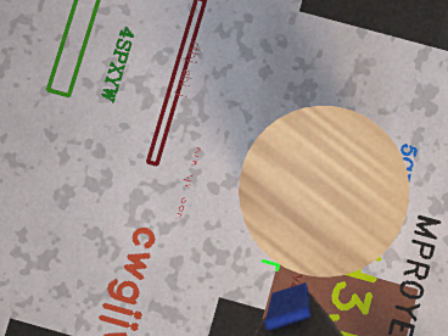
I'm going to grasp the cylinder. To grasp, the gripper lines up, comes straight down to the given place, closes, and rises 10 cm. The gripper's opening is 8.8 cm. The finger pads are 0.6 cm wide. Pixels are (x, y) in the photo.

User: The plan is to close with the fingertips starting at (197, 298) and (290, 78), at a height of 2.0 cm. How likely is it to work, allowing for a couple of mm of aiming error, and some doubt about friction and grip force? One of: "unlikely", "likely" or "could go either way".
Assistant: unlikely
